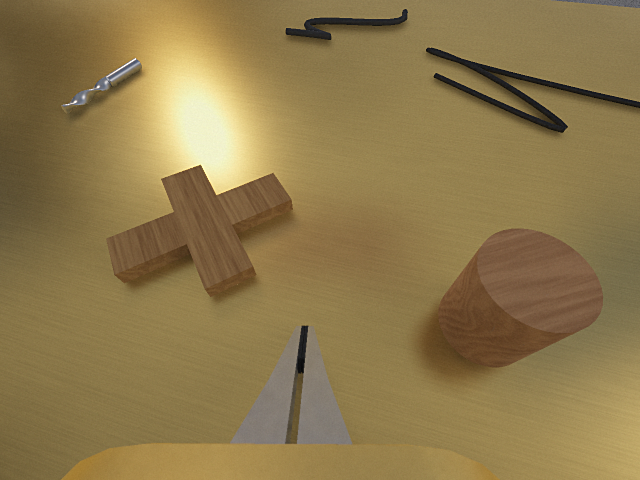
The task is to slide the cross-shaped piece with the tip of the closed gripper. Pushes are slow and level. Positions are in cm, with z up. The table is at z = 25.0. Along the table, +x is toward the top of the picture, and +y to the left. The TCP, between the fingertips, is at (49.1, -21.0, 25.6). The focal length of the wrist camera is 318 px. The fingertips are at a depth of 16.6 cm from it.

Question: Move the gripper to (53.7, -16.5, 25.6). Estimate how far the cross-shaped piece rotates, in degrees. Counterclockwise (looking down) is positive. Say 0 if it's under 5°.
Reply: 0

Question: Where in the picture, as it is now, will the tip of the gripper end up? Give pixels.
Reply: (233, 256)

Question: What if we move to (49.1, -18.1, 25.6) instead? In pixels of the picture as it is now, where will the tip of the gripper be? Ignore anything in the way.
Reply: (250, 332)
